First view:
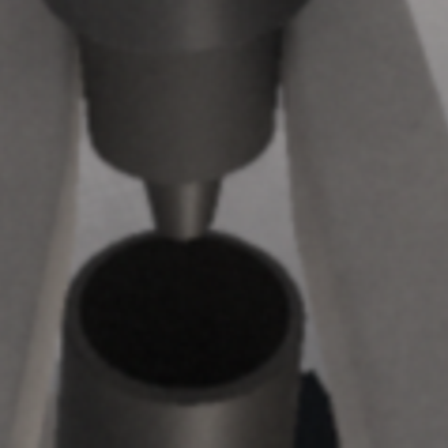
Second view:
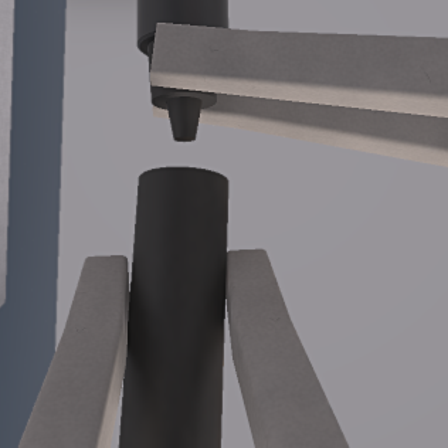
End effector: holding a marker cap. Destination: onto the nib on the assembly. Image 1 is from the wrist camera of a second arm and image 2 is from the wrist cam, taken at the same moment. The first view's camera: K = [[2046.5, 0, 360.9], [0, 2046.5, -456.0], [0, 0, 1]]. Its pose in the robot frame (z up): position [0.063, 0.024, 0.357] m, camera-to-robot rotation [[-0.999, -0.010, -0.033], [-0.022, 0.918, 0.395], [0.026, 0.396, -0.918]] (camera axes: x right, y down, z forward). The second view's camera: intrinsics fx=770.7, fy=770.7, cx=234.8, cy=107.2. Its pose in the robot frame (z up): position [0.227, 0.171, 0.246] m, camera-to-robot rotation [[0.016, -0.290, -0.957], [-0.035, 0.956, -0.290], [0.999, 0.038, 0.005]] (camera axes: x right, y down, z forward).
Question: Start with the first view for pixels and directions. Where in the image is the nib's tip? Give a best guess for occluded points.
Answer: [183, 218]
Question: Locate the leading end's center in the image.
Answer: [185, 308]
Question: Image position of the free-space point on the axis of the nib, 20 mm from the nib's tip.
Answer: [187, 432]
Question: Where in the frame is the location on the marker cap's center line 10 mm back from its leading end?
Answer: [176, 407]
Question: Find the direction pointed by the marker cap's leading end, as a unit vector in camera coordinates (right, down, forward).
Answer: [0.10, -0.92, -0.38]
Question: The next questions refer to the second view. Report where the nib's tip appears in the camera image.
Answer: [184, 139]
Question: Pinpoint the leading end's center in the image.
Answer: [183, 179]
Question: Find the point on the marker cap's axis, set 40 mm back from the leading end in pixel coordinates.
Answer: [173, 386]
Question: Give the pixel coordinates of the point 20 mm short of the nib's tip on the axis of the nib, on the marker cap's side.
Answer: [186, 235]
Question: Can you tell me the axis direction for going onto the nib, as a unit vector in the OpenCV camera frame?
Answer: [-0.03, -0.96, 0.28]
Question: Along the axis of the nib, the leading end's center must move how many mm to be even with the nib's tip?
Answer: 8 mm
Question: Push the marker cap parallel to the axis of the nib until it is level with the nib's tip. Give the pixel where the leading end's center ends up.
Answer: [183, 139]
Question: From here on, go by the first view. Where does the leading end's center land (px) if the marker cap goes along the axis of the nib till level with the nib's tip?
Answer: [183, 216]
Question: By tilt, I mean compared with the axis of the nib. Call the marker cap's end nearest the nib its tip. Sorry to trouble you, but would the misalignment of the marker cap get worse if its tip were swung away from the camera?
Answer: No
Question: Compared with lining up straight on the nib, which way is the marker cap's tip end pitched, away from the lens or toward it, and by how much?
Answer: Toward the lens, 4°
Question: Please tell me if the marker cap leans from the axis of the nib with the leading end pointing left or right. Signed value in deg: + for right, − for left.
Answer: 4
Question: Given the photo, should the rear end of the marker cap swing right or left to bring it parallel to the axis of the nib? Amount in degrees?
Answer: right, 4 deg
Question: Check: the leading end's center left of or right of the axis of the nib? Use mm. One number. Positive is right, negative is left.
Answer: 0
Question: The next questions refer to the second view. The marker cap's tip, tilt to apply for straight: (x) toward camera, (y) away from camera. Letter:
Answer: x
